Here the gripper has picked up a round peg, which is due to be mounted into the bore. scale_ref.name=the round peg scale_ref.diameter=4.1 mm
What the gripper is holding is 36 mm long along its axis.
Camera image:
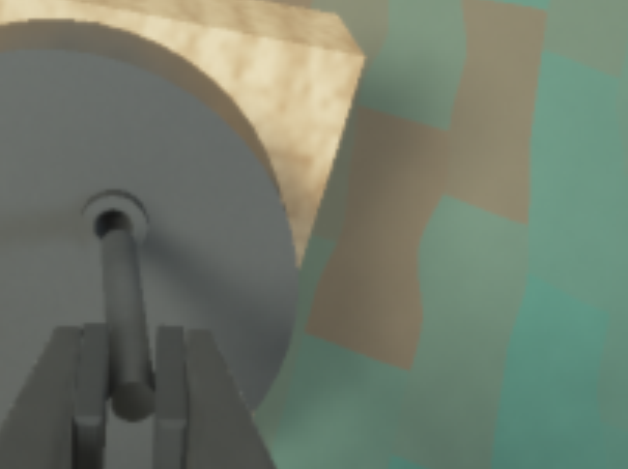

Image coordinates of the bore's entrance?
(113, 228)

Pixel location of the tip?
(118, 246)

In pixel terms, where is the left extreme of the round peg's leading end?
(100, 245)

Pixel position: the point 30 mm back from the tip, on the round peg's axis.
(130, 370)

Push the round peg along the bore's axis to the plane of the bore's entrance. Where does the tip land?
(120, 223)

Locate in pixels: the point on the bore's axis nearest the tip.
(111, 251)

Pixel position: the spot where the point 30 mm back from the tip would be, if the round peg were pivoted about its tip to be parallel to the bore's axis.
(110, 371)

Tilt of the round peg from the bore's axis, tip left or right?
Left

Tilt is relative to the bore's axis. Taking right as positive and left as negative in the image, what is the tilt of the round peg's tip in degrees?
-3.5°
